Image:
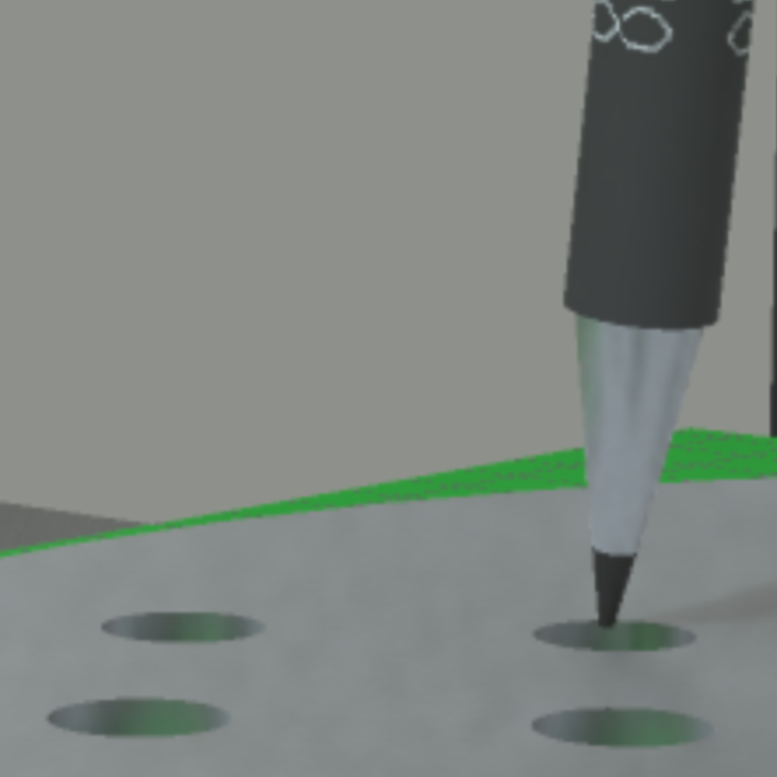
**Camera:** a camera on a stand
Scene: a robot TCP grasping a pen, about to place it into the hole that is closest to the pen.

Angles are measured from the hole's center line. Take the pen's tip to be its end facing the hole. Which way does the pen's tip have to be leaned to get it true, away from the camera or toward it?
Toward

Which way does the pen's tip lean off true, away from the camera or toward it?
Away

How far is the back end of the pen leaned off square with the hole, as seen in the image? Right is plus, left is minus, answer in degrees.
5°

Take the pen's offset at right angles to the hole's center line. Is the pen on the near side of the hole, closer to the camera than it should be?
No

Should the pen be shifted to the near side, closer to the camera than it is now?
Yes
